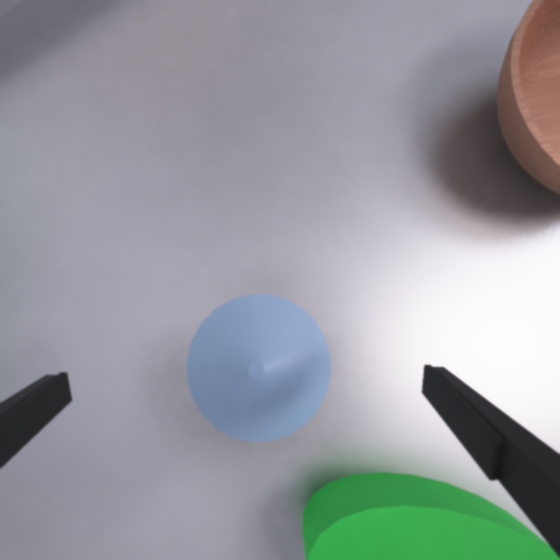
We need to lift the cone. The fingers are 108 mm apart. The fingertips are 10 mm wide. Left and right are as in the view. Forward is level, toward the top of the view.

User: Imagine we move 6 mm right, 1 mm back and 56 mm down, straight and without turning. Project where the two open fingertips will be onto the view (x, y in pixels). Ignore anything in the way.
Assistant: (158, 364) and (384, 359)

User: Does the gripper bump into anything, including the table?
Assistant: Yes.

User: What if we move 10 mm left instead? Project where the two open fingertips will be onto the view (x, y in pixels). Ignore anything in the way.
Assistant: (38, 385) and (389, 378)
